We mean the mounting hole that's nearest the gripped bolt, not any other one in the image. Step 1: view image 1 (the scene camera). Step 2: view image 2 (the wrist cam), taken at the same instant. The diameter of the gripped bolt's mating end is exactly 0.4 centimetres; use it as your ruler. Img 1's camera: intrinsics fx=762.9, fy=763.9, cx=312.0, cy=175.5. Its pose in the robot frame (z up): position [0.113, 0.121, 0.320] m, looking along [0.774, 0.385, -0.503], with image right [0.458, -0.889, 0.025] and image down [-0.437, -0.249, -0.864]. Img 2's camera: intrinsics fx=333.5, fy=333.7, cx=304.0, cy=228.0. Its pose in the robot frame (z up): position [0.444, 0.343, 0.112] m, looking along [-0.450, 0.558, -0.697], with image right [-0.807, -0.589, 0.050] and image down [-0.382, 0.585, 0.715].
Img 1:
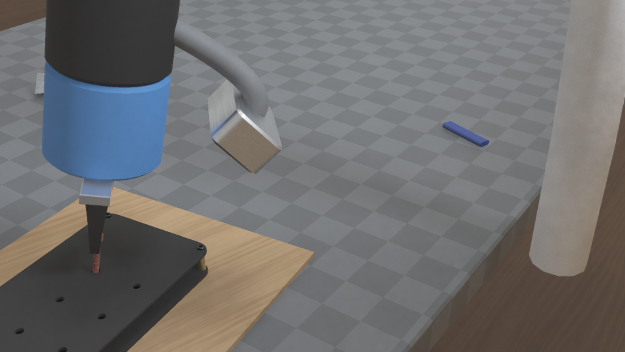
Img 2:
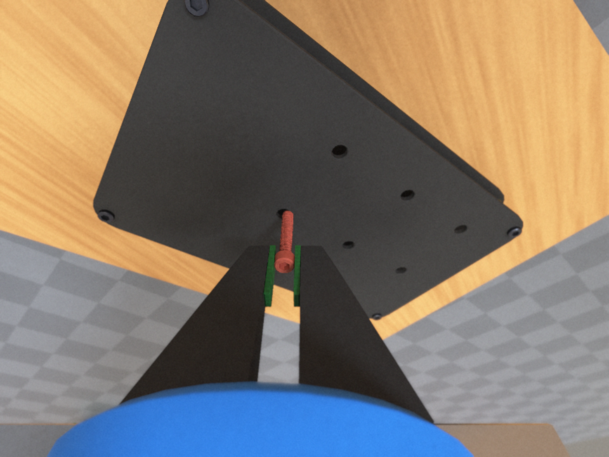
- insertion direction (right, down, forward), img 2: [-0.05, -0.72, 0.70]
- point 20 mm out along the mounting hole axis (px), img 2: (283, 256)

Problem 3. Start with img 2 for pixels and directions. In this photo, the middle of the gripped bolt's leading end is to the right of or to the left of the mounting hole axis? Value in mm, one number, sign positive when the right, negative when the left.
2

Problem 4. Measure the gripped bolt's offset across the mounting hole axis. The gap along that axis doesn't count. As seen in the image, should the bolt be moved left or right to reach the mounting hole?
Left
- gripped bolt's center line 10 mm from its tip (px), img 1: (96, 258)
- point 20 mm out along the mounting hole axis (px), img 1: (92, 244)
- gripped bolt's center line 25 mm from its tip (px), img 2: (284, 260)
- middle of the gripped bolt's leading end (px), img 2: (288, 215)

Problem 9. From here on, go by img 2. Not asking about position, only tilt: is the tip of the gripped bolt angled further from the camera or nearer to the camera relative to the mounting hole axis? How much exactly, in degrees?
further, 10 degrees

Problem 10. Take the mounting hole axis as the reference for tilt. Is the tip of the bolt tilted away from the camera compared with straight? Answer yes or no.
yes
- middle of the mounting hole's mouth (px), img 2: (283, 214)
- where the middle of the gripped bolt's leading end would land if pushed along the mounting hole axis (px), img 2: (288, 214)
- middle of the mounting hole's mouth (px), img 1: (95, 270)

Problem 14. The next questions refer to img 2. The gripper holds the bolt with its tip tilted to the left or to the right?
The tip is tilted to the right.

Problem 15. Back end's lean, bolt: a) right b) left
b

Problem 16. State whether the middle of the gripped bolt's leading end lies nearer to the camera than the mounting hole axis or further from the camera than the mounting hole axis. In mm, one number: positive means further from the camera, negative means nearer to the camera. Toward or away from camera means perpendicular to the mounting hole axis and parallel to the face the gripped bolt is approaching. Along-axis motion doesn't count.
0
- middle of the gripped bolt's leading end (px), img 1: (95, 271)
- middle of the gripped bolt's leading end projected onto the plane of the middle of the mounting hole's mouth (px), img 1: (95, 272)

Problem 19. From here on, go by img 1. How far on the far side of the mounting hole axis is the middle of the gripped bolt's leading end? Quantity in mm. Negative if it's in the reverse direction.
-2

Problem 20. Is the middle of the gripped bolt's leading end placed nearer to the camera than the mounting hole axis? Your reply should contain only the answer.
yes
